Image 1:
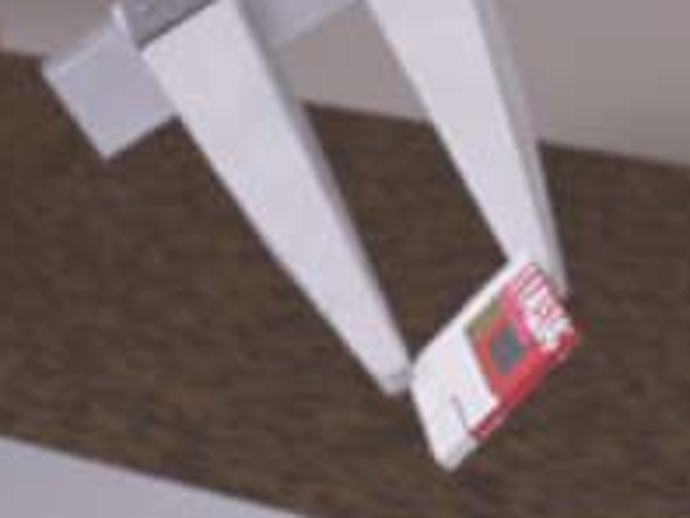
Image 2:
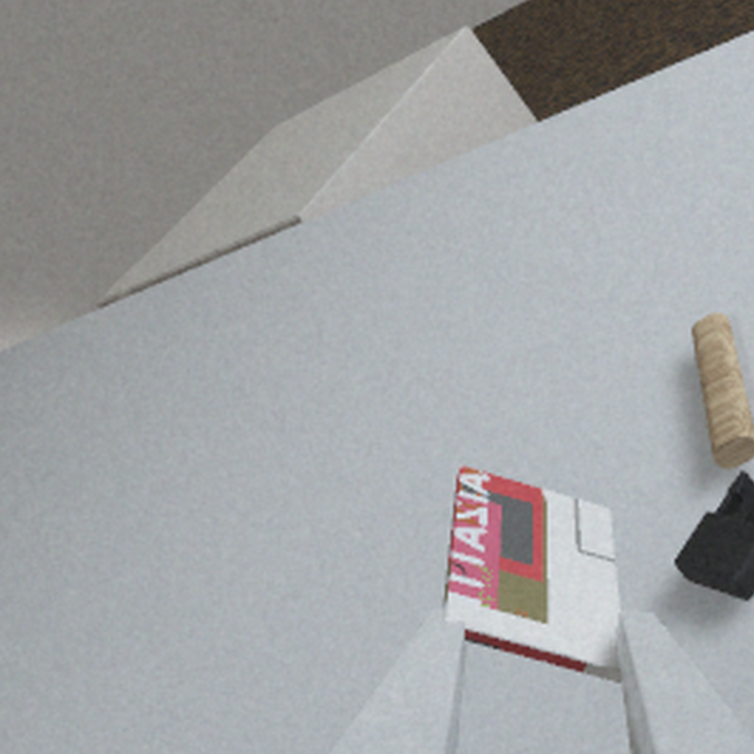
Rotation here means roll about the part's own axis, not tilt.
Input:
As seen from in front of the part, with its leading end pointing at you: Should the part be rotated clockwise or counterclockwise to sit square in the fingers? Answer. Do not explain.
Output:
clockwise
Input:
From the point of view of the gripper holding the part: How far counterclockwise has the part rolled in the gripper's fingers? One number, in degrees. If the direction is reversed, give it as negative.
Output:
-18
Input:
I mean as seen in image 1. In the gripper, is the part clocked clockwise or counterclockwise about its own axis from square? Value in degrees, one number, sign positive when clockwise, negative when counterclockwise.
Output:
-18
